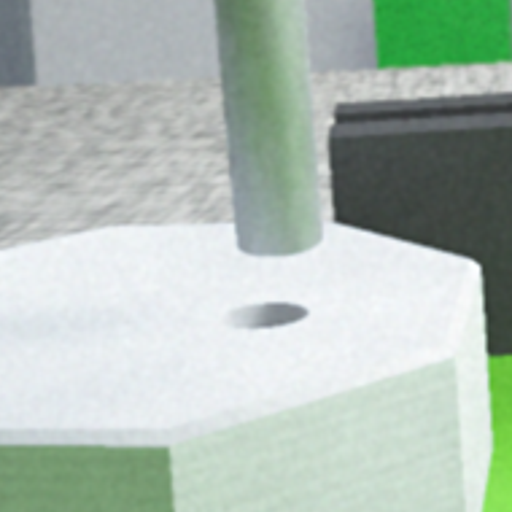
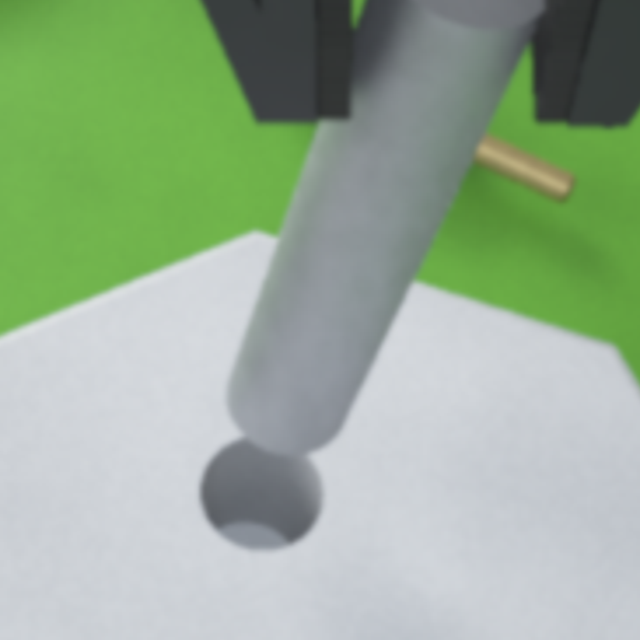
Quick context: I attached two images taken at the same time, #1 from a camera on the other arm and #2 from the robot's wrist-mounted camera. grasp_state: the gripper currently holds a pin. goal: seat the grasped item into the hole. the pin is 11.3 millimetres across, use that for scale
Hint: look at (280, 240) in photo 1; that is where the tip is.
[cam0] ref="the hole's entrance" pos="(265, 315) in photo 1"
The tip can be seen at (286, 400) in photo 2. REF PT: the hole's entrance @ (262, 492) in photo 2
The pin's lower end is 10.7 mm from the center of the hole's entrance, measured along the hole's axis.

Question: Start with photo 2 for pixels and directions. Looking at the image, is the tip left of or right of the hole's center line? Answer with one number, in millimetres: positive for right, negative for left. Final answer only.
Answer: +0.6
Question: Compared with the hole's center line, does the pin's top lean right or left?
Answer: Right
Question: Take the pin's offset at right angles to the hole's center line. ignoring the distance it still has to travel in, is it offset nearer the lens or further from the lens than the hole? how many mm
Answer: further from the lens, 5.0 mm
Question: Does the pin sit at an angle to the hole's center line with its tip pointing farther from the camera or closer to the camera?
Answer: Closer
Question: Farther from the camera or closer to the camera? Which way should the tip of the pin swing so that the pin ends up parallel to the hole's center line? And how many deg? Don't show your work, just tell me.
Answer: 6° farther
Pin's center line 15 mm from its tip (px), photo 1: (270, 128)
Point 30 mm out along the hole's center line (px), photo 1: (248, 88)
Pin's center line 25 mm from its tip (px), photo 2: (350, 247)
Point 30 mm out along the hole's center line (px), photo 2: (289, 353)
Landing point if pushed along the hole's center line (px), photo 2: (277, 446)
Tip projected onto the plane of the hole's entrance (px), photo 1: (286, 323)
